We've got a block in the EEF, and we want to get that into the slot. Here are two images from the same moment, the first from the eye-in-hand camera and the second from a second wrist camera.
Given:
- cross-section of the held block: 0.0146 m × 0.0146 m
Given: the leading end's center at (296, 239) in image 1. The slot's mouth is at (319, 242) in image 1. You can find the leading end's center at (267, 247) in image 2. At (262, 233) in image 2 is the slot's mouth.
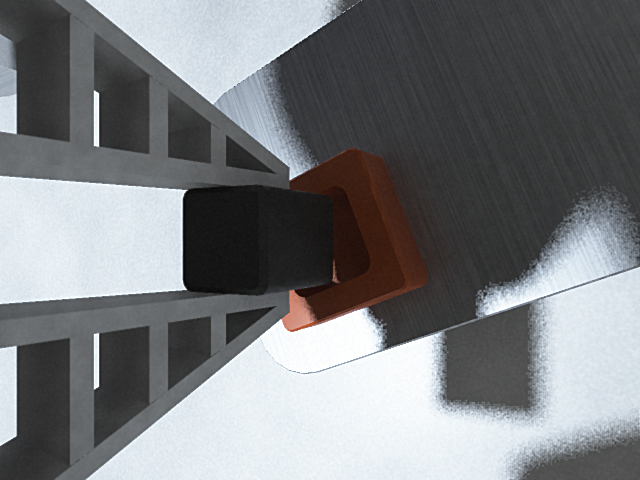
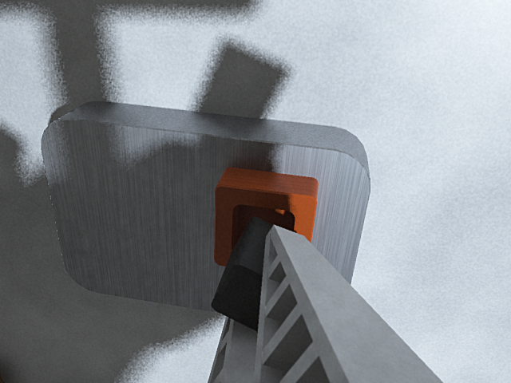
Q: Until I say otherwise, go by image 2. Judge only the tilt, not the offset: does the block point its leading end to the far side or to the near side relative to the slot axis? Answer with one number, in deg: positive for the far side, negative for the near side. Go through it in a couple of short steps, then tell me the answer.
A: If it were straight, the block would be seen about 37° from end-on
It's seen about 36° from end-on
Its tail end leans 37 - 36 = 1° to the near side, so its leading end points to the far side
=> 1
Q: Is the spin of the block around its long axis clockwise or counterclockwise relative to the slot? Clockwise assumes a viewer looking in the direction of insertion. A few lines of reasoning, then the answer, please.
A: Across its leading end, its midline runs from (244, 236) to (289, 258)
Matched to the slot, that would run from (241, 243) to (292, 251)
So it's rolled about 22° clockwise
=> clockwise
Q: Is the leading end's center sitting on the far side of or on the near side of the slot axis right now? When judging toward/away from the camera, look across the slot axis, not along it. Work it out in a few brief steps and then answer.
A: Image 2: leading end at (267, 247), slot at (262, 233)
Image 1: leading end at (296, 239), slot at (319, 242)
Let g be the gap along the axis, d the offset away from image 2's camera, and s the offset to the right in image 2
s ≈ 2.0 mm
In image 2 it looks 3.0 mm out along the axis: 0.57 g + 0.82 d - 0.01 s = 3.0
In image 1 it looks -0.6 mm across the axis (down is positive): -0.97 d + 0.23 s = -0.6
Solving: g = 3.7 mm, d = 1.1 mm
=> far side
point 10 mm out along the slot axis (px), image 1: (287, 243)
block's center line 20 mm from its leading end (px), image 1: (221, 240)
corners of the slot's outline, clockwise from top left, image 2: (232, 203), (296, 211), (289, 262), (231, 254)
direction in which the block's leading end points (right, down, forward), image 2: [0.18, -0.46, 0.87]
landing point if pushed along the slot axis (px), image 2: (269, 239)
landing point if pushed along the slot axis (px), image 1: (308, 239)
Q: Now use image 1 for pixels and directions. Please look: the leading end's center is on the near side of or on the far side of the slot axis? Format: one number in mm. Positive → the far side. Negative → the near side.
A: 2.2
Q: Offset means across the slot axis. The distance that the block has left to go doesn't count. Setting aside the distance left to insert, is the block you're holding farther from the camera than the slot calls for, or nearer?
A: Farther
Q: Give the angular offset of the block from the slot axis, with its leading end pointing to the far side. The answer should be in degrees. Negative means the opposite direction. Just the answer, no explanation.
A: 1
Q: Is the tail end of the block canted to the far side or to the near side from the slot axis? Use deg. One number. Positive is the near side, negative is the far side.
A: 1
